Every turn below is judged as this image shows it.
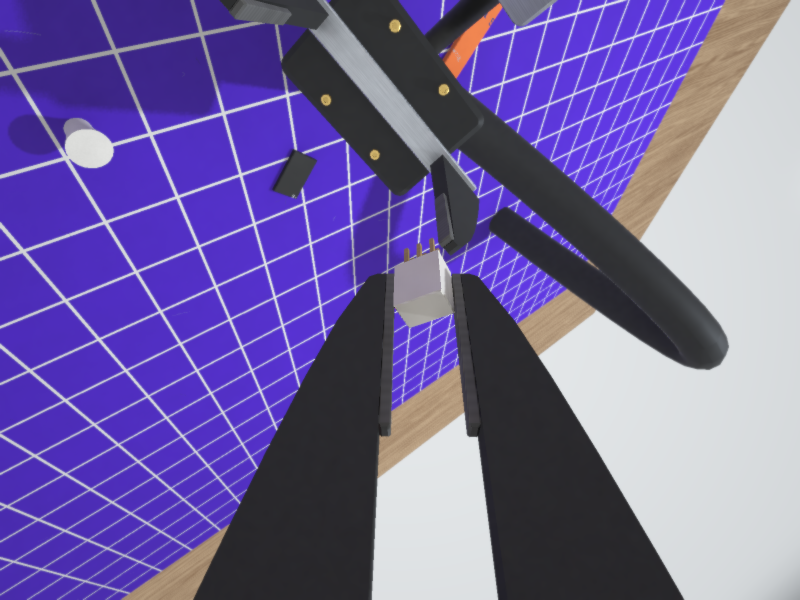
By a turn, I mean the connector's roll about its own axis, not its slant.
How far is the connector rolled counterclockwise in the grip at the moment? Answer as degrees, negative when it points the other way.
26
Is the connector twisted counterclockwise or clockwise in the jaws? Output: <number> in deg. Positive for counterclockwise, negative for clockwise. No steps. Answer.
26
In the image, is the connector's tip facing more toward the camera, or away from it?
Away
